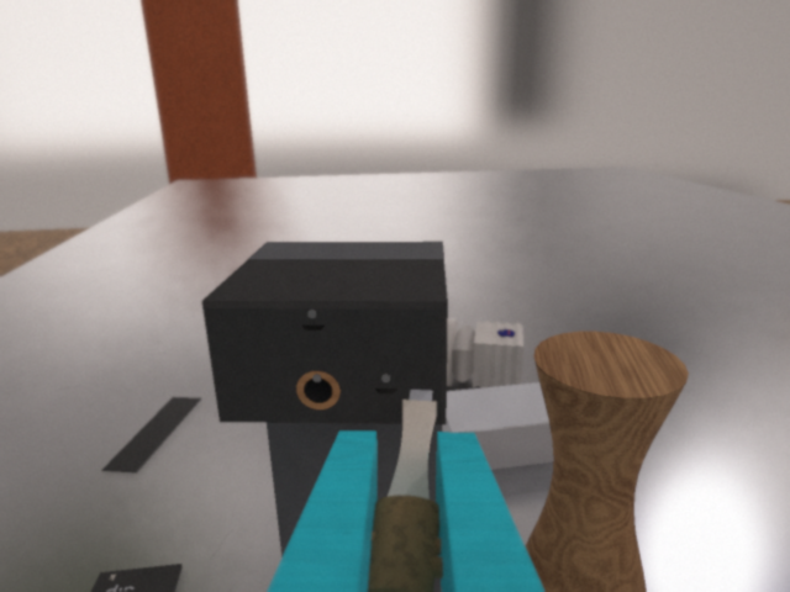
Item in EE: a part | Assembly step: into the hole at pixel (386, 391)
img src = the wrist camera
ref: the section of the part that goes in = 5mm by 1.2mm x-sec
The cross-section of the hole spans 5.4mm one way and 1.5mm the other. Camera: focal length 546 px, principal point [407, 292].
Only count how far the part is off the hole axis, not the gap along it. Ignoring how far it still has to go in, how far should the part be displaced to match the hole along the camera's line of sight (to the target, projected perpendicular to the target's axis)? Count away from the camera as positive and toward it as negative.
+3 mm
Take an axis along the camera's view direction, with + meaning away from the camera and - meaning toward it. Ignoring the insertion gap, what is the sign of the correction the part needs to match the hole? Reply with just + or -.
+
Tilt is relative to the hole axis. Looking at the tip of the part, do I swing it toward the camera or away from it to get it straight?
Away
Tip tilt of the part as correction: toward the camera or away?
As correction, the tip should be tilted 6° away from the camera.
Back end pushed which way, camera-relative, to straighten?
Toward the camera.
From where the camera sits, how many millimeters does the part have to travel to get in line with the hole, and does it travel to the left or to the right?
8 mm, to the left
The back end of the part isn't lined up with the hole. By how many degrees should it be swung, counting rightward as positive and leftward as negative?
+3°
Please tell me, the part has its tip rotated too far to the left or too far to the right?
Too far to the right.
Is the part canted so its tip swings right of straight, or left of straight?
Right
